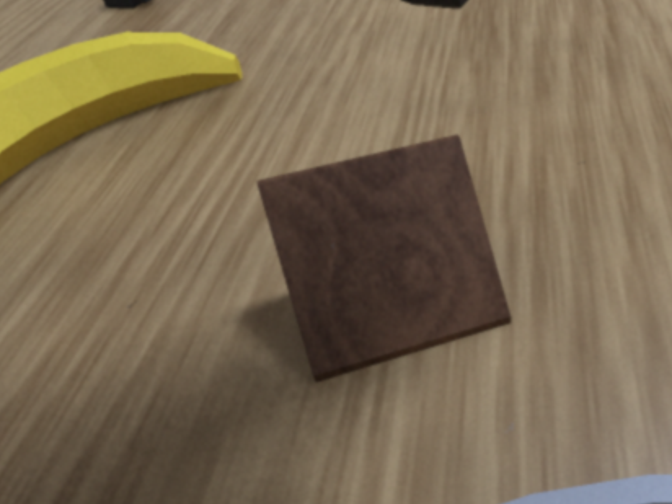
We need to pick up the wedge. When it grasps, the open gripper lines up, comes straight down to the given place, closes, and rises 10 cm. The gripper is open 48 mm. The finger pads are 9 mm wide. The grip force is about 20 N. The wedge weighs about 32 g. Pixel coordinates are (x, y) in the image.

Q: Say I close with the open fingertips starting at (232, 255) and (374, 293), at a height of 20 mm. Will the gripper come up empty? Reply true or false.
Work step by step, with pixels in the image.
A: Way in: clear.
The fingers overlap it by 17 mm from their tips.
They meet a corner or a slope.
That's too steep for friction to hold.
Answer: true
